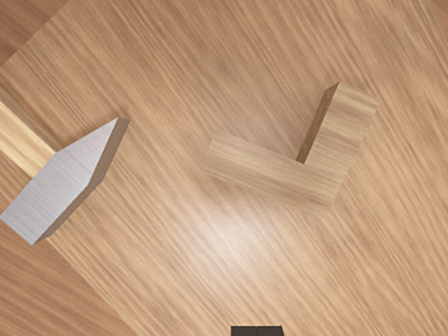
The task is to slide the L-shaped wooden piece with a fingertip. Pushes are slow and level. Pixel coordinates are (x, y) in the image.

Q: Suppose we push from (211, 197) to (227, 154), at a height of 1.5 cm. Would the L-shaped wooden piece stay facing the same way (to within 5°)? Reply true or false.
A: false
